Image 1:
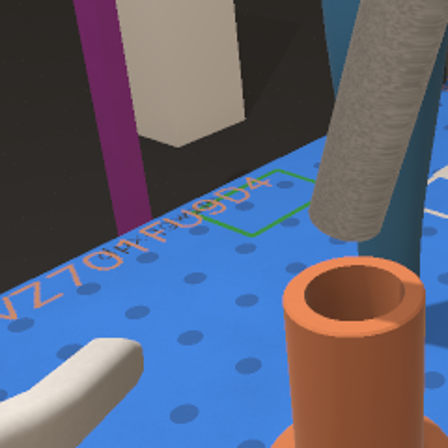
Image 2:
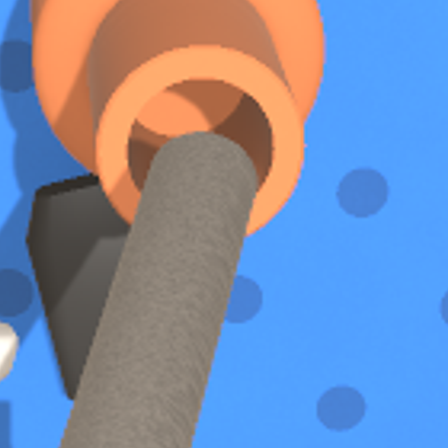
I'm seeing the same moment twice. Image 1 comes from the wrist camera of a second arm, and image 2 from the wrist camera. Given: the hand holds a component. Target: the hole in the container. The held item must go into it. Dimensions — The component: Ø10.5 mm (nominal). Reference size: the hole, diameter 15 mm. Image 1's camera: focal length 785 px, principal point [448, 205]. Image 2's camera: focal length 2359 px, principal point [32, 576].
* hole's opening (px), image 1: [354, 291]
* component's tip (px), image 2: [203, 180]
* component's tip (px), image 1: [345, 217]
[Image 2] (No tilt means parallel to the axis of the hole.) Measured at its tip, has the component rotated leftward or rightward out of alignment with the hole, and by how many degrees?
Rightward, 15°
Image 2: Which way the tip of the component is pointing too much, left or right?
It points too much to the right.
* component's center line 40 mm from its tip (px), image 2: [132, 422]
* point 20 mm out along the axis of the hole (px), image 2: [215, 213]
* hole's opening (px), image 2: [200, 150]
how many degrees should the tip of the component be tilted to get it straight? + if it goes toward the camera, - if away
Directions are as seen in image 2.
-10°
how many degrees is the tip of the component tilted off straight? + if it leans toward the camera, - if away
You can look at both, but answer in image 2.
+10°
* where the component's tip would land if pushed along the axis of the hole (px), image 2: [194, 140]
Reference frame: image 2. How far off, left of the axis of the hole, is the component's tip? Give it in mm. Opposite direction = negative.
+0.4
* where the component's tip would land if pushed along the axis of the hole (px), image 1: [348, 295]
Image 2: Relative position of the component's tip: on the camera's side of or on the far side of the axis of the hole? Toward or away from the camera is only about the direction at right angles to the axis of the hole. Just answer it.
camera's side
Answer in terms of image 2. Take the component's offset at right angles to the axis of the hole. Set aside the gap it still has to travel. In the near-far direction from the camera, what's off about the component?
It's too near the camera.
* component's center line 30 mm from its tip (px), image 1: [400, 24]
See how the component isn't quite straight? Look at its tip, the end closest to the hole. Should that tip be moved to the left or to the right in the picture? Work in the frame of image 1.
Right
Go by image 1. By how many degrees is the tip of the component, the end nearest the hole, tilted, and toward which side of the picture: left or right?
14° to the left
